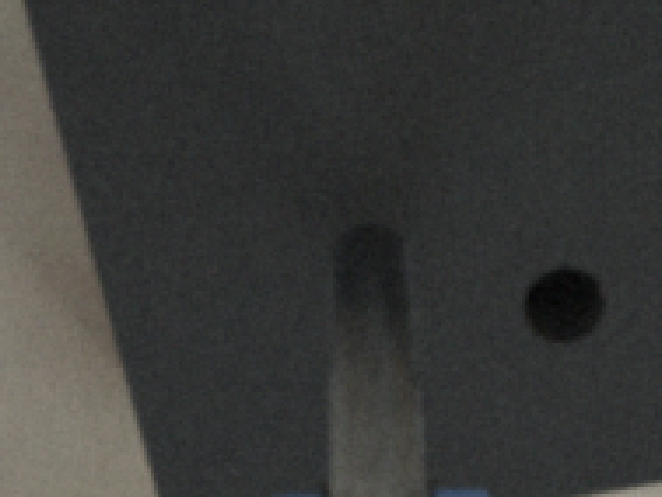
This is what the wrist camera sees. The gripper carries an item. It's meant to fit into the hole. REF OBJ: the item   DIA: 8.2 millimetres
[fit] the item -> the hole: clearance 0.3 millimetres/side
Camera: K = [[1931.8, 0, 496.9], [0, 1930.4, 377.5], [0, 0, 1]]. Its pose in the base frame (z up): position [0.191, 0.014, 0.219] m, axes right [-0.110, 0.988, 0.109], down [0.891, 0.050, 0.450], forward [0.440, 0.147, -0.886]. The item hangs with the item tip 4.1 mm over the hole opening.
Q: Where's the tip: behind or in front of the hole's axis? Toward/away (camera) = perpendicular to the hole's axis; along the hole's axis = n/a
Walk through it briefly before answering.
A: Tip at (370, 258), hole at (564, 305)
Gap along the axis ≈ 4.1 mm
Pushed straight in, it lands at (367, 242)
Its miss has a component of 106.9 px toward the viewer
Scale that way ≈ 8.73 px/mm
Offset = 106.9 / 8.73 = 12.2 mm
Answer: In front
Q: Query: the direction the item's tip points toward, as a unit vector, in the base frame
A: [-0.19, 0.01, -0.98]
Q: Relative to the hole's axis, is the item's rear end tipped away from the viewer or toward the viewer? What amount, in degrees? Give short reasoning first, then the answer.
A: If it were straight, the item would be seen about 23° from end-on
It's seen about 34° from end-on
Its rear end leans 34 - 23 = 11° away from the viewer, so its tip points toward the viewer
Answer: Away, 11°
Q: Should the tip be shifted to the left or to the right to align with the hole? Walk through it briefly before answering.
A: Tip at (370, 258), hole at (564, 305)
Gap along the axis ≈ 4.1 mm
Pushed straight in, it lands at (367, 242)
Its miss has a component of 176.5 px to the left
Scale that way ≈ 9.58 px/mm
Offset = 176.5 / 9.58 = 18.4 mm
Answer: Right
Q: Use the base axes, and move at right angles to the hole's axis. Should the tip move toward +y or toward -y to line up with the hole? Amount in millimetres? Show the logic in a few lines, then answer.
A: Move to the right ≈ 18.4 mm, along [-0.31, 0.95, 0.00]
Move away from the viewer ≈ 12.2 mm, along [0.95, 0.31, 0.00]
y: 18.4 × 0.95 + 12.2 × 0.31 = 21.3 mm
Answer: +y, 21.3 mm
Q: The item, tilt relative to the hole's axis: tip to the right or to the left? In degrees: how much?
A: Right, 4°
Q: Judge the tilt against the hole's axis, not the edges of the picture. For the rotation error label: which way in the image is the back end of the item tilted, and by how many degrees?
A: Left, 4°
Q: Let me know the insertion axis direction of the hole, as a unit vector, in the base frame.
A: [0.00, 0.00, -1.00]
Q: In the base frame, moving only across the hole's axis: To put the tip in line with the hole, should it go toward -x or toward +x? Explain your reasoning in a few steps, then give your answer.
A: Move to the right ≈ 18.4 mm, along [-0.31, 0.95, 0.00]
Move away from the viewer ≈ 12.2 mm, along [0.95, 0.31, 0.00]
x: 18.4 × -0.31 + 12.2 × 0.95 = 5.9 mm
Answer: +x
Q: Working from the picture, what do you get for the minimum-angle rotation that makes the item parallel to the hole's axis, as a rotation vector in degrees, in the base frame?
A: [-1, -11, 0]
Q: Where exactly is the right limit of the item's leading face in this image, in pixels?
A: (409, 250)
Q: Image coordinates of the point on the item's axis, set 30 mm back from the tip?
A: (376, 448)
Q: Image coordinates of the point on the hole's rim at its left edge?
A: (524, 315)
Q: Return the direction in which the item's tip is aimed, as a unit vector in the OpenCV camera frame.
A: [-0.07, -0.61, 0.79]
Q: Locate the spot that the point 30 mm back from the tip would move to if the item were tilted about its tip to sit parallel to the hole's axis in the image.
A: (387, 394)
